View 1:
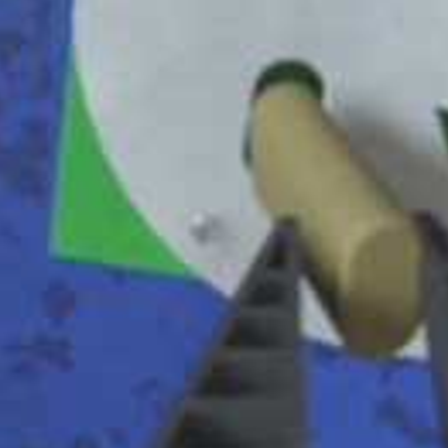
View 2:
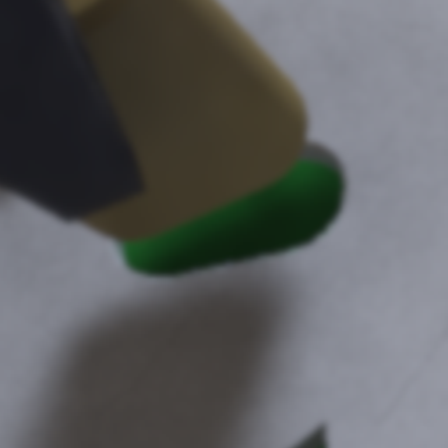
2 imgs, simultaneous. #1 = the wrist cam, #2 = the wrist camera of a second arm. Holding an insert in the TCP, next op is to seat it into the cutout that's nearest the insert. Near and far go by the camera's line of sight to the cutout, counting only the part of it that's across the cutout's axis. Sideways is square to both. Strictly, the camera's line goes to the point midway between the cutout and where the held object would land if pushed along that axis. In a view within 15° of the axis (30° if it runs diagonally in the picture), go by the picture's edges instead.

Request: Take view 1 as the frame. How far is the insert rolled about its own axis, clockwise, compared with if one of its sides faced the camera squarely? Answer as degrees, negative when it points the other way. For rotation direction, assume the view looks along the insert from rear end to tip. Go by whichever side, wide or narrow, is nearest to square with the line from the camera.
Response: 29
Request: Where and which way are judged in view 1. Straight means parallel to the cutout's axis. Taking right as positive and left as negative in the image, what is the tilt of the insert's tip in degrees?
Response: -18°
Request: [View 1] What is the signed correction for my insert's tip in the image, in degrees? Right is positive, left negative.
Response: 18°
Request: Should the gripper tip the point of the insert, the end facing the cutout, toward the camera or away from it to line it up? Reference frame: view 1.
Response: Away from it
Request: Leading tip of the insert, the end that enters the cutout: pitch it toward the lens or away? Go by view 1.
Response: Away
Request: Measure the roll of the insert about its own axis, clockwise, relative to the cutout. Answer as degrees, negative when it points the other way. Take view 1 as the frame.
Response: -12
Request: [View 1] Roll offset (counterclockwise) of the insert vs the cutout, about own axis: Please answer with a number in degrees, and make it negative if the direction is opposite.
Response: 12
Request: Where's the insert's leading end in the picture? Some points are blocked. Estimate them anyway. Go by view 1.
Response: (283, 145)
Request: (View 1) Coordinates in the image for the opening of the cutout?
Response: (284, 124)
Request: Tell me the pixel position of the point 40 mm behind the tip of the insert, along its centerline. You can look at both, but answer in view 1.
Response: (368, 269)
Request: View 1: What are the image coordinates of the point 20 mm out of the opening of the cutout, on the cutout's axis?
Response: (283, 170)
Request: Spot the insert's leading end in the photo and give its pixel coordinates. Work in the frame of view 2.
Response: (193, 155)
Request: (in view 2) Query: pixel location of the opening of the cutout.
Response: (226, 207)
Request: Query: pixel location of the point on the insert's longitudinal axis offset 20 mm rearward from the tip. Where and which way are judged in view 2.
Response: (117, 95)
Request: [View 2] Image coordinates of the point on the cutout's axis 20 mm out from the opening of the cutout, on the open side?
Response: (154, 92)
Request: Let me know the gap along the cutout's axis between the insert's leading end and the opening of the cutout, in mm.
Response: 9.6 mm
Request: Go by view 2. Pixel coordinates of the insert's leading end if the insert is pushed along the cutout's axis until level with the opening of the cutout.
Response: (226, 207)
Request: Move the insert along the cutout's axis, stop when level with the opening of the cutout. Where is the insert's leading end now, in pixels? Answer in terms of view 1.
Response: (284, 124)
